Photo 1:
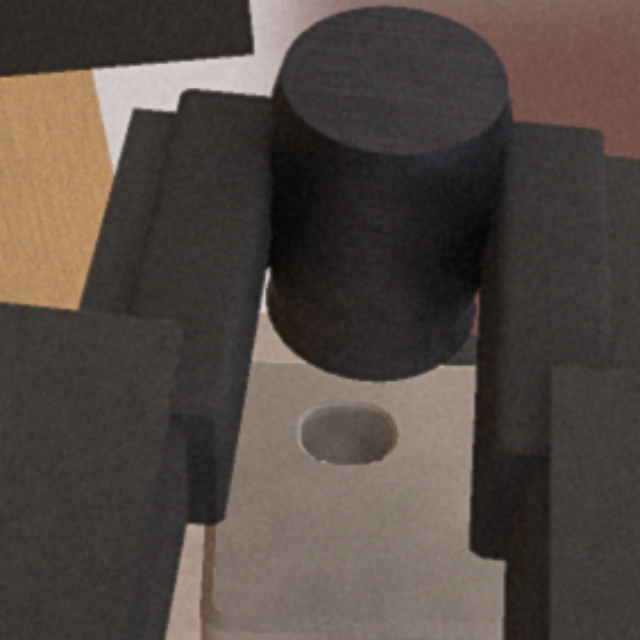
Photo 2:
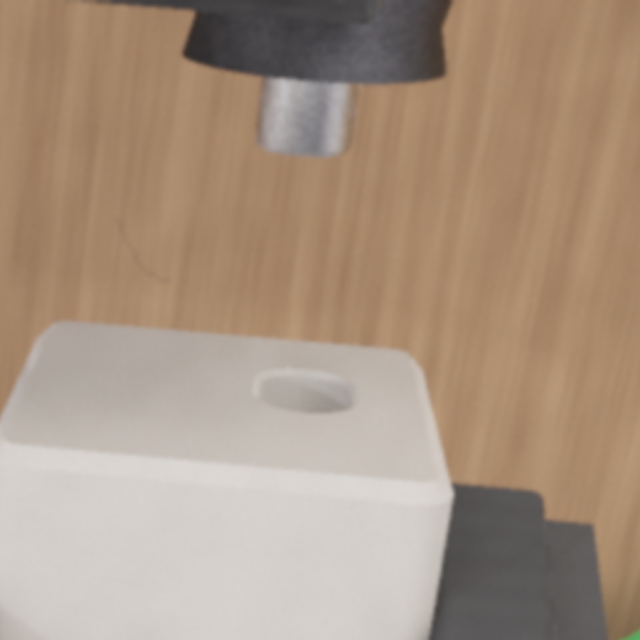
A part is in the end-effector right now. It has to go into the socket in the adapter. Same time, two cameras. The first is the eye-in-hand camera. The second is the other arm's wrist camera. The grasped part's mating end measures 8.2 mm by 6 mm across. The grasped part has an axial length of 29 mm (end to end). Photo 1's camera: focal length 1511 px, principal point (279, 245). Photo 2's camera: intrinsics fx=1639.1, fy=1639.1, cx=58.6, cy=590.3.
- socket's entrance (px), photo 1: (346, 432)
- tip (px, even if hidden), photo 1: (366, 338)
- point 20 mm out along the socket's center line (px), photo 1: (360, 290)
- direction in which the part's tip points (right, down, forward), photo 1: [-0.02, 0.67, 0.74]
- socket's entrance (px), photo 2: (305, 390)
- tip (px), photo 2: (303, 145)
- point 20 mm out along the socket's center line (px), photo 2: (342, 84)
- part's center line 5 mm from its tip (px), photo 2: (313, 62)
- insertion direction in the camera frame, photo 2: [-0.05, 0.90, 0.43]
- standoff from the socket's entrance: 16.3 mm
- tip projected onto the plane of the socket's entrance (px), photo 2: (275, 390)
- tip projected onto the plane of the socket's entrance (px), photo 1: (354, 451)
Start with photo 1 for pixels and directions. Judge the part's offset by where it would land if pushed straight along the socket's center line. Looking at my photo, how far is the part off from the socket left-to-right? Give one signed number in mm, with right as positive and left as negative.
+0.9 mm
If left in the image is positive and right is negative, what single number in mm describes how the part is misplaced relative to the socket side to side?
-0.9 mm
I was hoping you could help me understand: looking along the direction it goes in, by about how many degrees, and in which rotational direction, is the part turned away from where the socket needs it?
6° clockwise
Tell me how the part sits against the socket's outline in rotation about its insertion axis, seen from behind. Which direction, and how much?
Clockwise, 6 degrees
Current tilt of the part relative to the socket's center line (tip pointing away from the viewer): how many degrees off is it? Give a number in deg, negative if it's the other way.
0
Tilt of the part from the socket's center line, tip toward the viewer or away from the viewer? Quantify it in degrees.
0°
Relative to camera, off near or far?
Near
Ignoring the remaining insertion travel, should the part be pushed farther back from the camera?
Yes.
